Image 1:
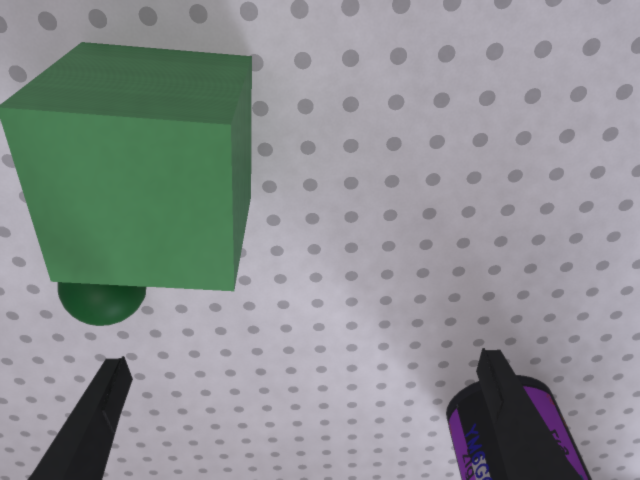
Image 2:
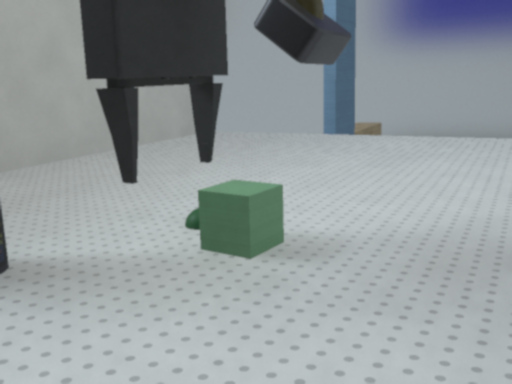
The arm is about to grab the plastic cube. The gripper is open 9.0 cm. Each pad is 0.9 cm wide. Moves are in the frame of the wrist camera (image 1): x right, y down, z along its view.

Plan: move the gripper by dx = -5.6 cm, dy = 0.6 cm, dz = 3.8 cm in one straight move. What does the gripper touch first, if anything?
Nothing

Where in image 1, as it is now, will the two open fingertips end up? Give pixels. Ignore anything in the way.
(5, 355) and (275, 349)

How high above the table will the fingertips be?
3.8 cm

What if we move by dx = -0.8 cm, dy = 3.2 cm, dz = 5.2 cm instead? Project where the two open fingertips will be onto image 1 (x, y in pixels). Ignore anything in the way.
(163, 419) and (412, 413)

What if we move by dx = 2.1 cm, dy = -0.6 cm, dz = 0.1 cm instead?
(210, 342) and (558, 334)

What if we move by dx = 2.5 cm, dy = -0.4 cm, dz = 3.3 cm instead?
(244, 329) and (523, 323)

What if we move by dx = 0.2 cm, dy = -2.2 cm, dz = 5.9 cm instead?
(193, 268) and (434, 263)

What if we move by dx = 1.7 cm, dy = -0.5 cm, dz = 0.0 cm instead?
(194, 349) and (544, 341)
